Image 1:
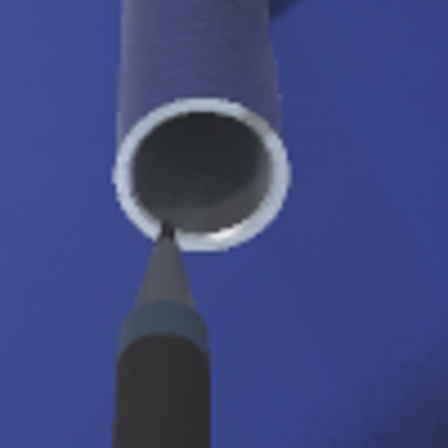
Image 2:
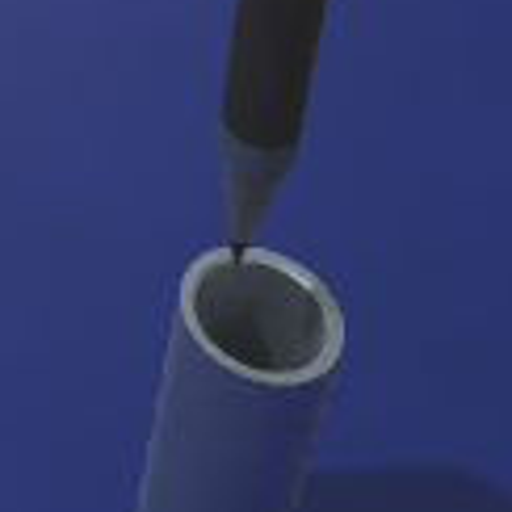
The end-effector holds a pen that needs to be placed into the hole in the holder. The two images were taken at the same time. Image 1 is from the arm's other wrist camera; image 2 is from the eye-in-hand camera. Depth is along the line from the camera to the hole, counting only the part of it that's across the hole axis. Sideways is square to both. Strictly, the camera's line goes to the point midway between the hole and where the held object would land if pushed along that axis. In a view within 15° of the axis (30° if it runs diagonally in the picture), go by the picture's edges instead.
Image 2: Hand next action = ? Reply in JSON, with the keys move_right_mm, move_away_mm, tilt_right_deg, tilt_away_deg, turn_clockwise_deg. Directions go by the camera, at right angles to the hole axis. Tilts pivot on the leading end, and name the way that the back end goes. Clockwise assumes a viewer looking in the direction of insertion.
{"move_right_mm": 3.6, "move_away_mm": 0.4, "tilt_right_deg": 2, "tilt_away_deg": 3, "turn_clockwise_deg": 0}
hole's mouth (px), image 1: [201, 176]
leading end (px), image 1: [167, 221]
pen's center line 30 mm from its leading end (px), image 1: [161, 421]
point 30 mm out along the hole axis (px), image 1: [209, 345]
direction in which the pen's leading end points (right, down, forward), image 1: [0.03, -0.50, 0.87]
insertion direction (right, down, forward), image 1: [0.01, -0.45, 0.89]
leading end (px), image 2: [236, 261]
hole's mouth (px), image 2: [261, 312]
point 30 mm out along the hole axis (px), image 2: [306, 123]
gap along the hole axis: 7.2 mm
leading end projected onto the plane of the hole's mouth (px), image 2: [226, 303]
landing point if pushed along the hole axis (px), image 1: [166, 185]
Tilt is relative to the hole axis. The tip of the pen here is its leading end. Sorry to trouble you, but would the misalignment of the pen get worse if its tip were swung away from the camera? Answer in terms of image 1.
No
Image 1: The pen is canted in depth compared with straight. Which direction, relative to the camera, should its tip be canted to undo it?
Away from the camera
